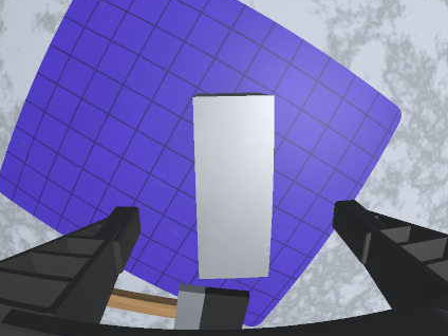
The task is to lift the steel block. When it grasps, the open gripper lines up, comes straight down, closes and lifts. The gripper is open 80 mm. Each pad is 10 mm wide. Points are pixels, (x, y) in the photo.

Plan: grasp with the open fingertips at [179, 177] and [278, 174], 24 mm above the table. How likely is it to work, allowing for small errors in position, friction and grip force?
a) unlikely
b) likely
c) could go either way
c
